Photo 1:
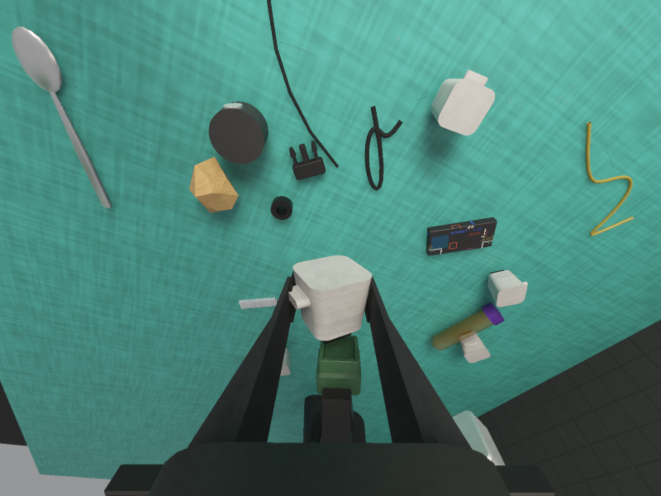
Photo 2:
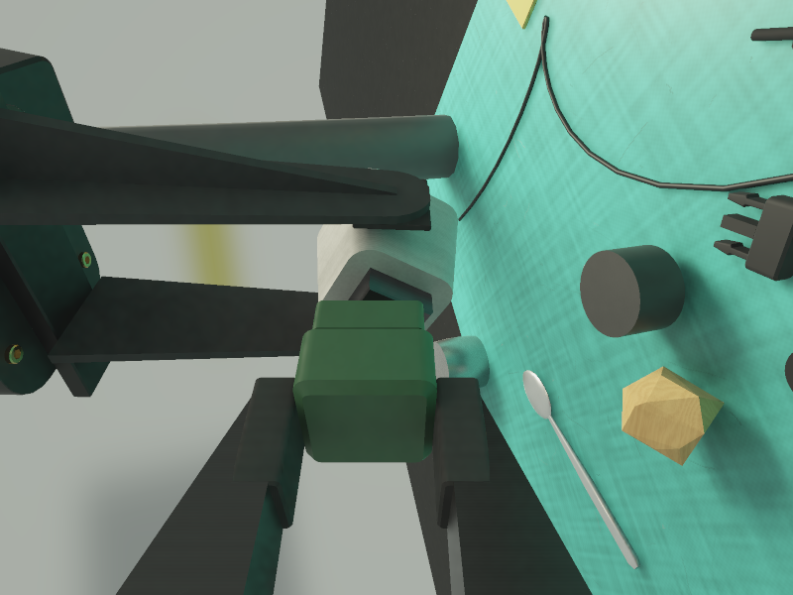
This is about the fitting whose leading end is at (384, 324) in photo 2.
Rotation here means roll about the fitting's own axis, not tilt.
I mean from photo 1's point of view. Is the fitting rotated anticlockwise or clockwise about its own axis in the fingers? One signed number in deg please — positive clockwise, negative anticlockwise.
-27
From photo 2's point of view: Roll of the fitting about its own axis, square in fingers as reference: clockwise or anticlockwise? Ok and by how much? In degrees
27° clockwise
